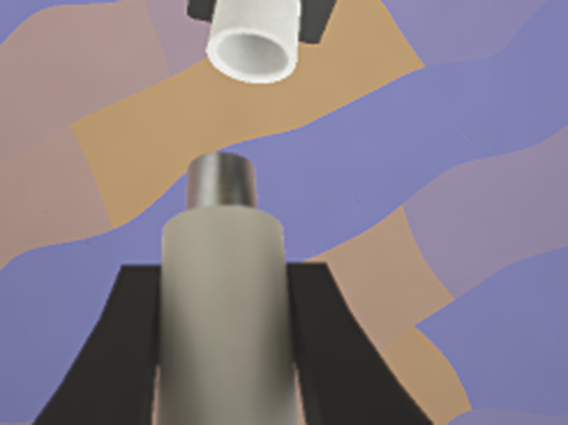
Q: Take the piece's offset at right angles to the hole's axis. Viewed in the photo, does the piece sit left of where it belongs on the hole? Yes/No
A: Yes
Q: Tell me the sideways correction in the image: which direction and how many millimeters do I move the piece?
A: Right, 2.2 mm
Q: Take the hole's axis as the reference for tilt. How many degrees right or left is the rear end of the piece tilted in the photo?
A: 11° right.
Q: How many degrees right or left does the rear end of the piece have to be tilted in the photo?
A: 11° left.
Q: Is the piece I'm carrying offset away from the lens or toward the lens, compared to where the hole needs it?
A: It's offset away from the lens.
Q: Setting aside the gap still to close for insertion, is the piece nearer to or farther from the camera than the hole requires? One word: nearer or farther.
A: farther
